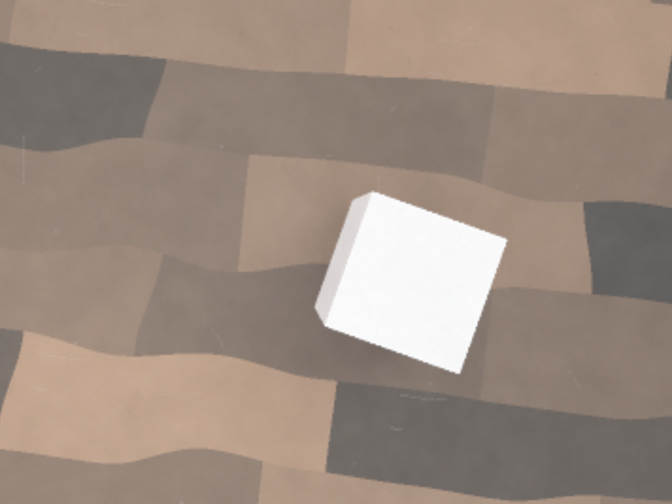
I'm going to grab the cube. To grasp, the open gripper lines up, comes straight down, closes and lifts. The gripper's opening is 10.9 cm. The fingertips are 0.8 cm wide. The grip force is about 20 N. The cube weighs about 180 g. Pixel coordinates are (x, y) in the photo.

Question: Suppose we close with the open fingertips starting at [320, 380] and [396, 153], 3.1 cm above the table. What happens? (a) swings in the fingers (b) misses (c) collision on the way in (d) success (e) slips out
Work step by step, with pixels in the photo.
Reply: Way in: clear.
The fingers overlap it by 2.7 cm from their tips.
Width at the pads: 5.7 cm
Once gripped, the pads press on it head-on.
Weight: about 180 g
Center of mass: [399, 277], 2.0 cm horizontally from the middle of where it's gripped
The pads can hold that.
Answer: d
